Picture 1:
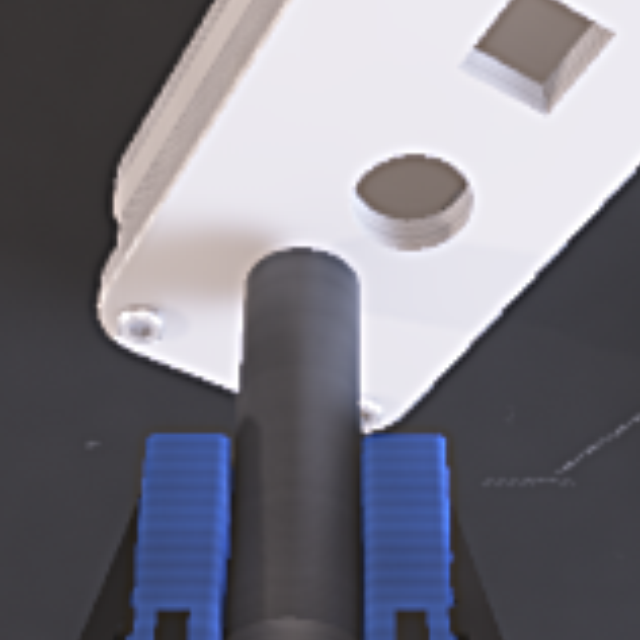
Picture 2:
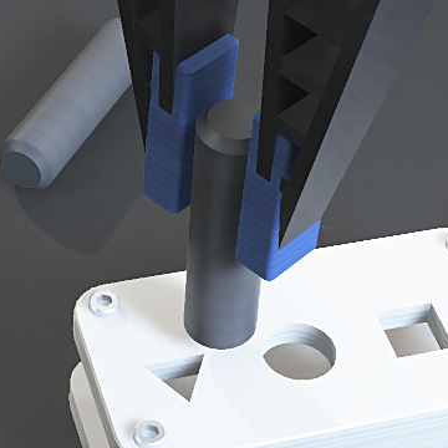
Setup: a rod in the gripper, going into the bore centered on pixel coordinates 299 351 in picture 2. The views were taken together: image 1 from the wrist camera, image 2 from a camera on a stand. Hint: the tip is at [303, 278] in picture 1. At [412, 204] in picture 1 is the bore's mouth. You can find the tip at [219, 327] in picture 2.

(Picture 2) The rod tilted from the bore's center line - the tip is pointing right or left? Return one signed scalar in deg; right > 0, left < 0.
1.7
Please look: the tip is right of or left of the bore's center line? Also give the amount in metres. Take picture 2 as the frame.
left, 0.0141 m
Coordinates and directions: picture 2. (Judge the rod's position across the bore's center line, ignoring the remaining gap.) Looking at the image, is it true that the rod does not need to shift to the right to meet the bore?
No
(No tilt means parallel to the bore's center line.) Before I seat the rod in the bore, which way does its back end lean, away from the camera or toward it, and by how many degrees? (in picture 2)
Toward the camera, by 1.6 degrees.
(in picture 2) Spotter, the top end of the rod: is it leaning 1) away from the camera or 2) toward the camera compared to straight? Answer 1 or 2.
2
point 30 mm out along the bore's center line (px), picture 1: [423, 415]
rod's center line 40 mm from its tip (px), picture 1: [294, 587]
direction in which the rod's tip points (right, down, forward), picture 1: [0.01, -0.81, 0.59]
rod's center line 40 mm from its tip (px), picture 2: [233, 160]
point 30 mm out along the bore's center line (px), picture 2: [320, 227]
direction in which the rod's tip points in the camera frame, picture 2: [-0.07, 0.75, 0.66]
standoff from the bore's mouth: 0.0028 m
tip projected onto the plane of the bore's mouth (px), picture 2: [218, 338]
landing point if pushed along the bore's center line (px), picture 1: [303, 261]
